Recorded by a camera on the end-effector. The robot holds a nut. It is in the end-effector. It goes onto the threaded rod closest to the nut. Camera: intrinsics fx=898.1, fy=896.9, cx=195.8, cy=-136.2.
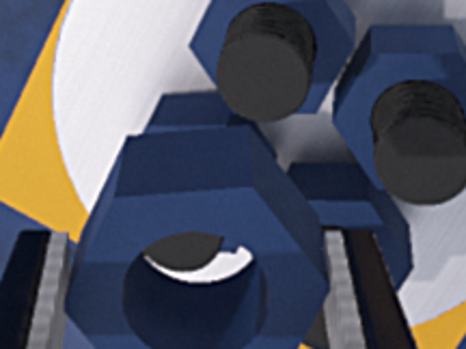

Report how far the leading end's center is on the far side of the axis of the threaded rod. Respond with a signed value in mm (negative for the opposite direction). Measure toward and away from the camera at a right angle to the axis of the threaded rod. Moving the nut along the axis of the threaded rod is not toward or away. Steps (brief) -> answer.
Leading end at (198, 223), threaded rod at (262, 79)
Gap along the axis ≈ 45.2 mm
Pushed straight on, it lands at (236, 94)
Its miss has a component of 22.1 px away from the camera
Scale that way ≈ 4.55 px/mm
Offset = 22.1 / 4.55 = 4.9 mm
=> 4.9
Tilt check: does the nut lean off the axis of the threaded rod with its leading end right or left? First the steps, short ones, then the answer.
Leading end at (198, 223)
10 mm back along its center line: (196, 265)
If it were straight, that would be at (186, 264)
The difference has a component of 10.0 px right
At about 7.02 px/mm, that's 10.0 / 7.02 = 1.4 mm
Its back end leans asin(1.4 / 10) = 8° that way, so its leading end points left
=> left
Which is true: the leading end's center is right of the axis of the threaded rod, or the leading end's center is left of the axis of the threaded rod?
left
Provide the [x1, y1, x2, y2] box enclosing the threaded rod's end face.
[218, 37, 307, 120]
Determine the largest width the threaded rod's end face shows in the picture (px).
91 px
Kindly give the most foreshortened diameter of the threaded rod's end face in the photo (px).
82 px
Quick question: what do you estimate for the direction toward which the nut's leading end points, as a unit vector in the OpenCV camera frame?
[0.03, -0.20, 0.98]
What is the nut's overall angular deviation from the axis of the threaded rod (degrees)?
8 degrees
